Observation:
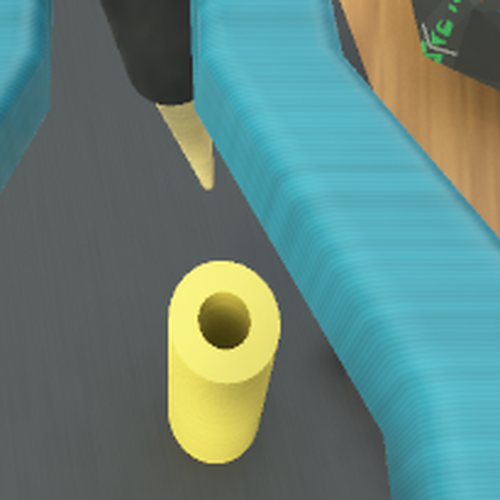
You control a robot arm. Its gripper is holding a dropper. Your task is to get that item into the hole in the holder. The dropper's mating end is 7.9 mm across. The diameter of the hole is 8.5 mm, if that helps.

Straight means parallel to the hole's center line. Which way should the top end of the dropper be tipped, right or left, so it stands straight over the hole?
It should be tipped right.
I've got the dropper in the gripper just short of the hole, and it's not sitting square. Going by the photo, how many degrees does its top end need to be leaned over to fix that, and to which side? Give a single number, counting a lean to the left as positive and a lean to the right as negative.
-7°
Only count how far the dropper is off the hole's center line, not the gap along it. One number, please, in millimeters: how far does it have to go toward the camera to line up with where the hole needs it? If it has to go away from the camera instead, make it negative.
+4.8 mm
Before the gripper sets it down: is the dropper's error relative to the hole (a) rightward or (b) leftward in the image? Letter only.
b
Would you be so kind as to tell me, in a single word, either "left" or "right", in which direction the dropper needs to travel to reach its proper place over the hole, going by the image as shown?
right
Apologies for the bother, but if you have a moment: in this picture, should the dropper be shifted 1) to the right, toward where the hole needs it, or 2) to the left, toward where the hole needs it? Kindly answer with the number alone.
1
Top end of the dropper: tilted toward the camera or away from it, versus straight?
Toward
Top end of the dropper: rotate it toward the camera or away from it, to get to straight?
Away
